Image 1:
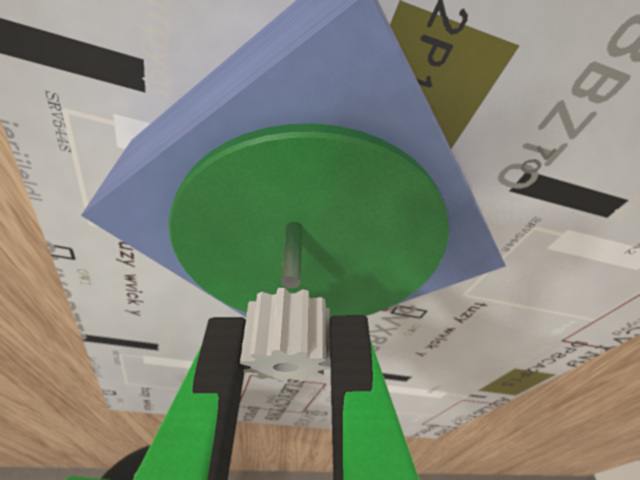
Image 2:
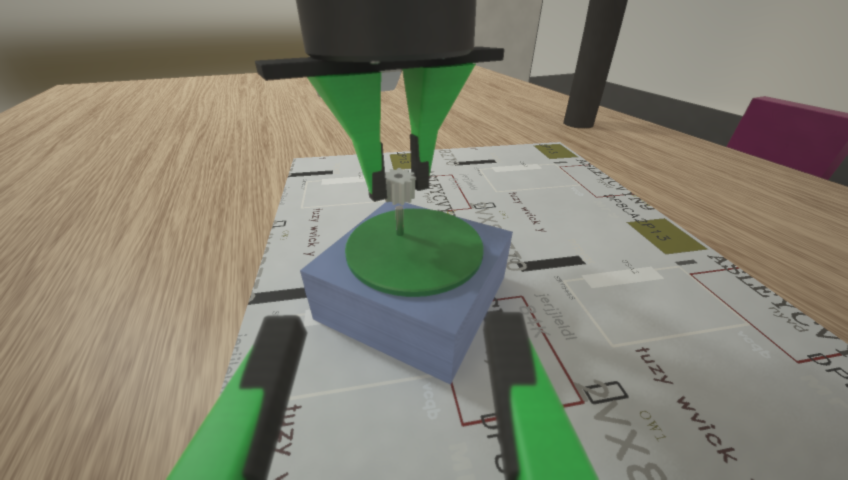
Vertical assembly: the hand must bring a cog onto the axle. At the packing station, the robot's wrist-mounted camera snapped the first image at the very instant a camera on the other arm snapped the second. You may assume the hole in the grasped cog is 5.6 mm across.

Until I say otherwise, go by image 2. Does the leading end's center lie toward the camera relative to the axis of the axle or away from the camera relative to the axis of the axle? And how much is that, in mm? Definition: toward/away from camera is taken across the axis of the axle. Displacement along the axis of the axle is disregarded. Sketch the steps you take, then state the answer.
Image 2: leading end at (398, 196), axle at (399, 207)
Image 1: leading end at (288, 309), axle at (290, 282)
Let g be the gap along the axis, d the offset away from image 2's camera, and s the offset to the right in image 2
s ≈ 0.0 mm
In image 2 it looks 6.8 mm out along the axis: 0.86 g + 0.5 d = 6.8
In image 1 it looks 6.5 mm out along the axis: 0.81 g - 0.56 d + 0.18 s = 6.5
Solving: g = 8.0 mm, d = -0.1 mm
Final answer: 0.1 mm toward

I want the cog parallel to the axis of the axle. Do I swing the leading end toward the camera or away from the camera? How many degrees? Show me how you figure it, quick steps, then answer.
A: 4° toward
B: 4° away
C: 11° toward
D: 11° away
Leading end at (398, 196)
10 mm back along its center line: (398, 182)
If it were straight, that would be at (398, 181)
The difference has a component of 0.5 px toward the camera
At about 0.74 px/mm, that's 0.5 / 0.74 = 0.7 mm
Its rear end leans asin(0.7 / 10) = 4° that way, so its leading end points away from the camera
Final answer: A
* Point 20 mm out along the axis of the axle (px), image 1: (285, 355)
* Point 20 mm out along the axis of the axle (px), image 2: (398, 178)
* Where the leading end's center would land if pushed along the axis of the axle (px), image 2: (399, 207)
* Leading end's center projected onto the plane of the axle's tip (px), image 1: (290, 282)

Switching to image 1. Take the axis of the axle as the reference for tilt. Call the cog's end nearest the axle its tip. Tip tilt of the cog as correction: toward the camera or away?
As correction, the tip should be tilted 4° away from the camera.

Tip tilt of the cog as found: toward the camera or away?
As found, the tip is tilted 4° toward the camera.
